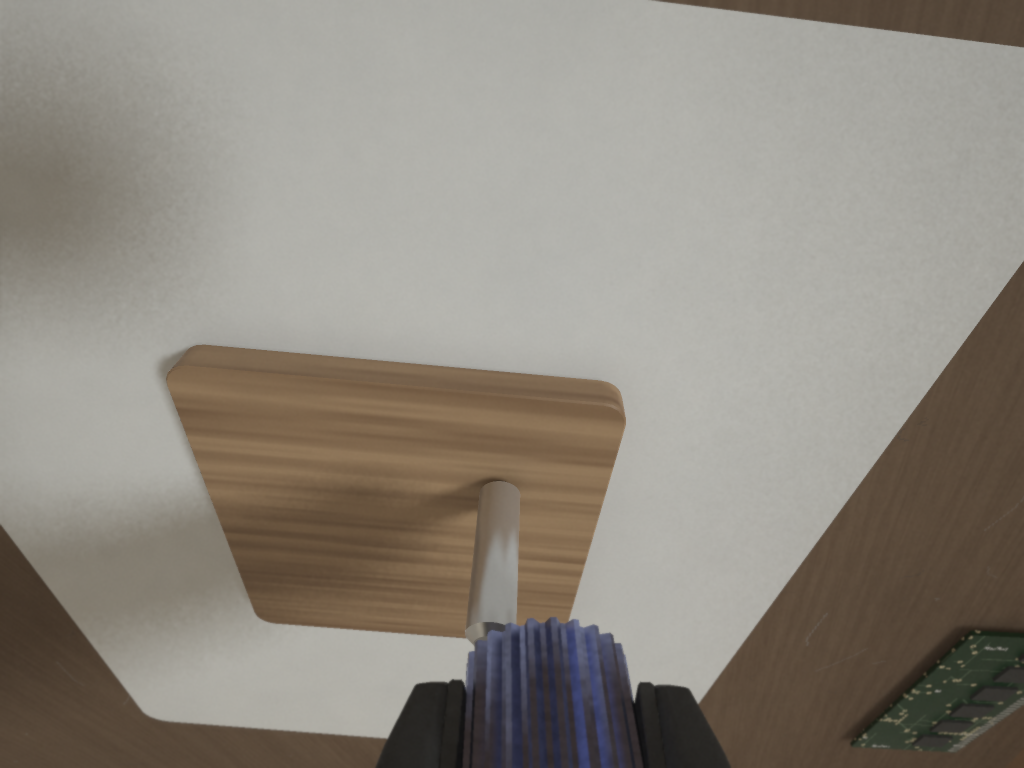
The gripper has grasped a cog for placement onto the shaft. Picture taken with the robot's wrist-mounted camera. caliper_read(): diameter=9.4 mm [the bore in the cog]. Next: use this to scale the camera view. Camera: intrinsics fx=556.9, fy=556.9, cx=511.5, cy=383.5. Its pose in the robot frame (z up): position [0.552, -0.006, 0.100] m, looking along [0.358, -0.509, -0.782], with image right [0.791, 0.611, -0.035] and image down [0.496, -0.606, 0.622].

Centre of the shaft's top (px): (489, 644)
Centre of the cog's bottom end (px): (545, 663)
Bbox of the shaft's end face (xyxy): [473, 636, 506, 652]
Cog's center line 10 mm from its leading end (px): (550, 734)
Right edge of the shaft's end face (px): (506, 645)
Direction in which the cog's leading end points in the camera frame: [-0.01, -0.57, 0.82]
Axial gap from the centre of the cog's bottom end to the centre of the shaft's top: 8 mm
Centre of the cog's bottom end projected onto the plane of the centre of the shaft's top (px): (545, 613)

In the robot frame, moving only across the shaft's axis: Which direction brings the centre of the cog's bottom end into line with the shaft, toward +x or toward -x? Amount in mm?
-x, 1 mm

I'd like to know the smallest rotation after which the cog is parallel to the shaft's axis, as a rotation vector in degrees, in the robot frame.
[5, 0, 0]

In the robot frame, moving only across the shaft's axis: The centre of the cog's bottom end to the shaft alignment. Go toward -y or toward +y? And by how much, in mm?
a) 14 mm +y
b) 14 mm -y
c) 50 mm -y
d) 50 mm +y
b

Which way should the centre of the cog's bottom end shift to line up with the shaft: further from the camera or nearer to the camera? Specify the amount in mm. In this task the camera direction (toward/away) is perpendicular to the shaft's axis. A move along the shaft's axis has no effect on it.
Further, 11 mm

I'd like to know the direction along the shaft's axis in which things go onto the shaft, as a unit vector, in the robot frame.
[0.00, 0.00, -1.00]

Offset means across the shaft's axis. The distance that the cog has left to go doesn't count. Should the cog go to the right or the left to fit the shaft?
It should go to the left.

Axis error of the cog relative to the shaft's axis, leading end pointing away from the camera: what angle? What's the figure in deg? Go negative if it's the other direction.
4
